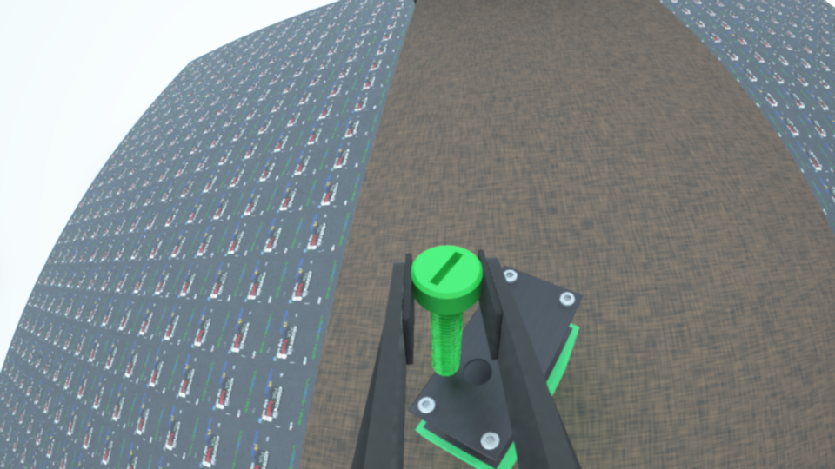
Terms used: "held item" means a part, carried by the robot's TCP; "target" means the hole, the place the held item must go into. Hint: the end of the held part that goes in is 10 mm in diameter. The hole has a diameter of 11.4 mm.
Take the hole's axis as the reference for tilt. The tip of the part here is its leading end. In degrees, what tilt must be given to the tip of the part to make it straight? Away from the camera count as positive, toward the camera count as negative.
+5°
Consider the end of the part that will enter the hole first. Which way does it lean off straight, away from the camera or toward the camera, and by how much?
Toward the camera, 5°
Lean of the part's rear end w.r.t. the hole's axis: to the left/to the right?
right
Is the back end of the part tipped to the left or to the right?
right
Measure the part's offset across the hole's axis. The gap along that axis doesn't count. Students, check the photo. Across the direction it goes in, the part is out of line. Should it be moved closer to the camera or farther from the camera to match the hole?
Closer
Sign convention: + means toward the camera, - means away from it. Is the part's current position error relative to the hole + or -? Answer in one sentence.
The error is -.
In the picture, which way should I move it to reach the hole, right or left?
right
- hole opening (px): [477, 371]
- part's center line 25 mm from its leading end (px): [446, 327]
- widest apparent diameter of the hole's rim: 29 px
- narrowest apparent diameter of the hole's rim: 26 px
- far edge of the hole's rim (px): [473, 359]
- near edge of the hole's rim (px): [481, 384]
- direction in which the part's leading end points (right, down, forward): [0.07, 0.75, 0.66]
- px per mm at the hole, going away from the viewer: 2.3
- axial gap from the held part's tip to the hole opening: 10.1 mm
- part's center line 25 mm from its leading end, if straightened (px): [435, 336]
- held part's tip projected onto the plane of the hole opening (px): [449, 374]
